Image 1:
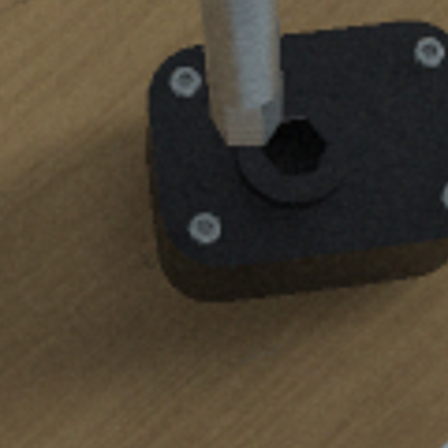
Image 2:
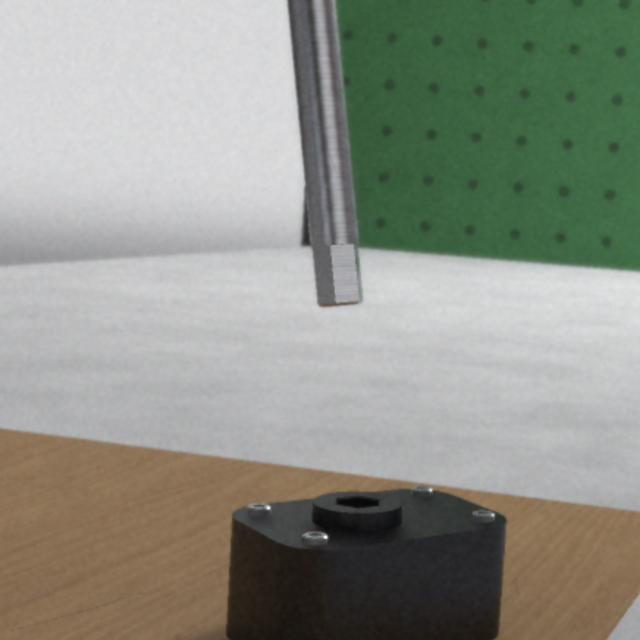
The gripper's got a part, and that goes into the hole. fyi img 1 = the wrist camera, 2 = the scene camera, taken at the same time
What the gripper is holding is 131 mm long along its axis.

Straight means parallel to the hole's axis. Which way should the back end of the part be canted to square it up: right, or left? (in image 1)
It should be canted right.
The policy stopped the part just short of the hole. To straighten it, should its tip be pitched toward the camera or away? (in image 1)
Its tip should be pitched away from the camera.
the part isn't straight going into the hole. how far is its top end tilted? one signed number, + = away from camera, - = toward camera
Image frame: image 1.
+8°
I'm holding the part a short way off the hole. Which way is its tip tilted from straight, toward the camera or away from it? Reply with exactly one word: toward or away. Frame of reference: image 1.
toward
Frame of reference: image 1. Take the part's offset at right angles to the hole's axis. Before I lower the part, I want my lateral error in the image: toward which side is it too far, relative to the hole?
The left.
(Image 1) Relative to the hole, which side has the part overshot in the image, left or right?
Left
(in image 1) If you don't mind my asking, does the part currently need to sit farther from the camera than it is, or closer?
farther
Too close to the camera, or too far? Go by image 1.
Too close.
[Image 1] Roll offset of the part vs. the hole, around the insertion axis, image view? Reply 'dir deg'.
cw 10
